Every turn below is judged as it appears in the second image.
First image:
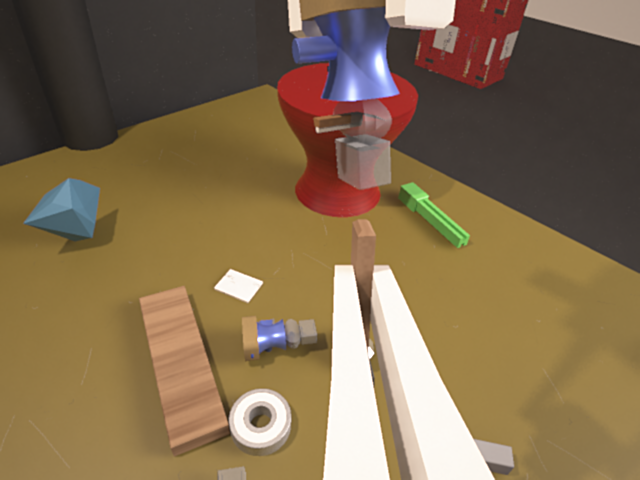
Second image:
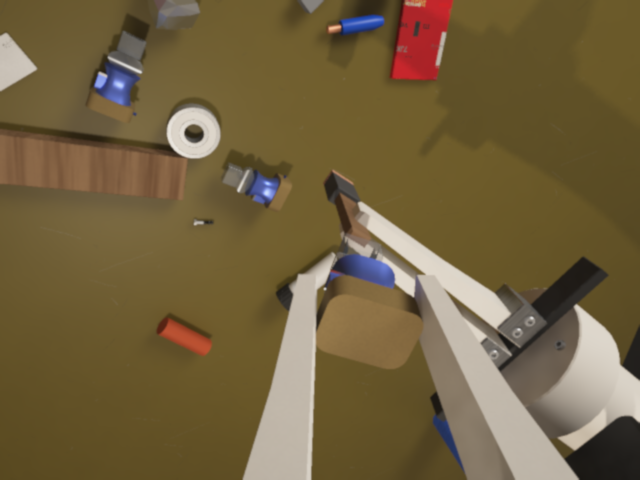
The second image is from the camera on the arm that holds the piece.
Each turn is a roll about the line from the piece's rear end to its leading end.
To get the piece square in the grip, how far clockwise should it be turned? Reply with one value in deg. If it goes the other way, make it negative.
-18
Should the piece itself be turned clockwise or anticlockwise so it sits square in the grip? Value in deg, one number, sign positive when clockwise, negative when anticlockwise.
-18
